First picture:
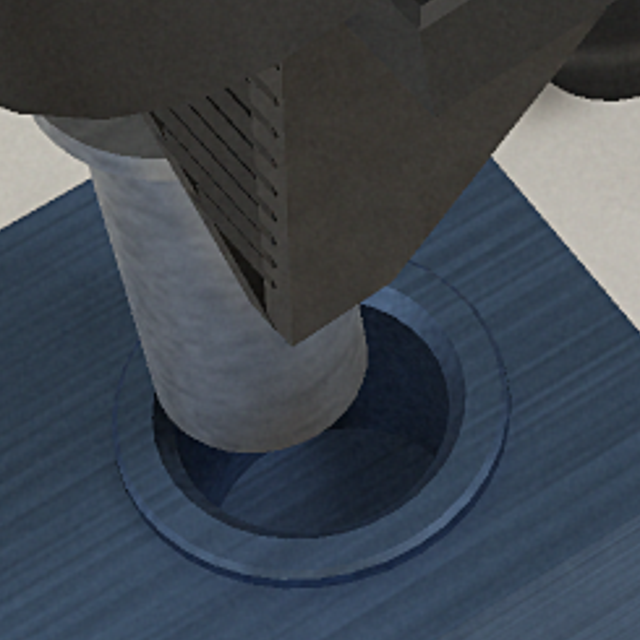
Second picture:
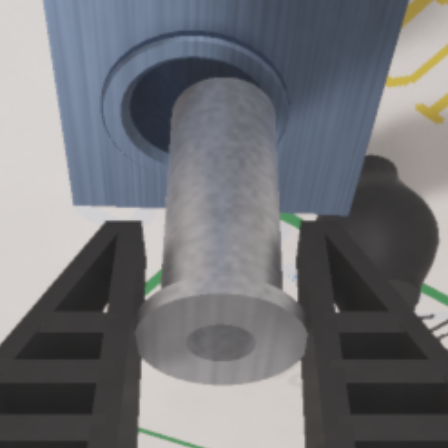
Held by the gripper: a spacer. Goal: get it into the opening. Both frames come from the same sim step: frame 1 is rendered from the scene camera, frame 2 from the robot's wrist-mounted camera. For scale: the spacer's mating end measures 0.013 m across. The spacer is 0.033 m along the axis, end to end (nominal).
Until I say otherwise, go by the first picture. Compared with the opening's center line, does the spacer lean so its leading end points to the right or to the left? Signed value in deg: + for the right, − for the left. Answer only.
-0.2

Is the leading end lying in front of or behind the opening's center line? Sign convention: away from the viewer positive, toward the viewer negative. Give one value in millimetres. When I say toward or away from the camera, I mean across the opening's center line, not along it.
3.0

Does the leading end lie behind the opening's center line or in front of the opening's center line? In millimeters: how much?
Behind, 3.0 mm
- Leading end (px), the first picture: [259, 361]
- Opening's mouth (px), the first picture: [308, 403]
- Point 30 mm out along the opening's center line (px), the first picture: [236, 105]
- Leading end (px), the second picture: [223, 118]
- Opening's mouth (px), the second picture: [194, 117]
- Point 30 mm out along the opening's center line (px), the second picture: [189, 311]
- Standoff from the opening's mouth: 1.2 mm
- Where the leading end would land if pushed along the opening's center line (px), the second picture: [223, 112]
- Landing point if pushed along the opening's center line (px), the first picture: [262, 371]
